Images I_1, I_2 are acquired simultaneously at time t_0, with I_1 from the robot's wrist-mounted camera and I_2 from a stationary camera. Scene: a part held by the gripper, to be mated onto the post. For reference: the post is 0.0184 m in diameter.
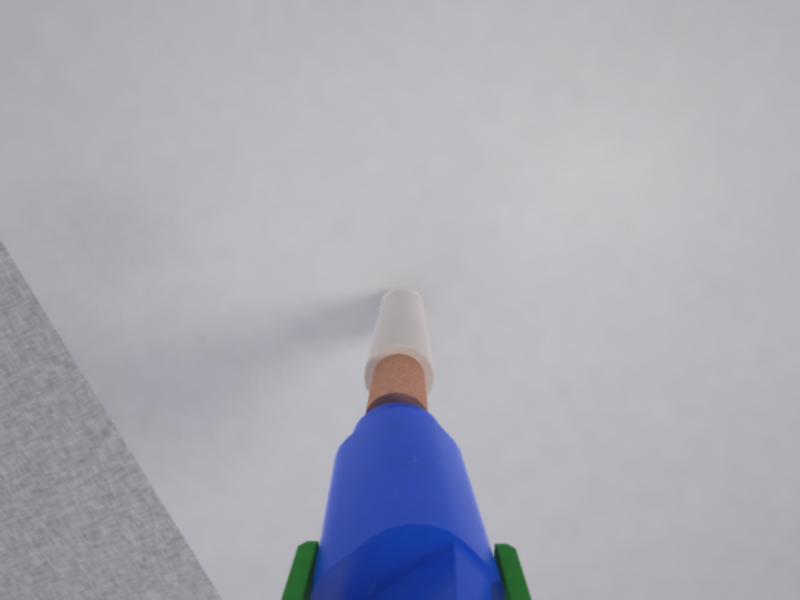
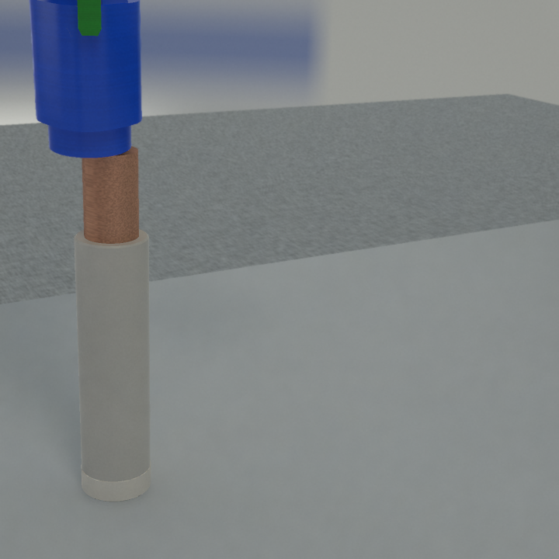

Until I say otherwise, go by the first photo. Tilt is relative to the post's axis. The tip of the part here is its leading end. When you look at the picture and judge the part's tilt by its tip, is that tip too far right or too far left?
The tip is too far left.
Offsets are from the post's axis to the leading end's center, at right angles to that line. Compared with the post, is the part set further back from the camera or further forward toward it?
Further back
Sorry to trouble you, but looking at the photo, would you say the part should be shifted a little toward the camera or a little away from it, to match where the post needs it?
toward
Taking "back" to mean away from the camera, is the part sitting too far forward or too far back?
too far back
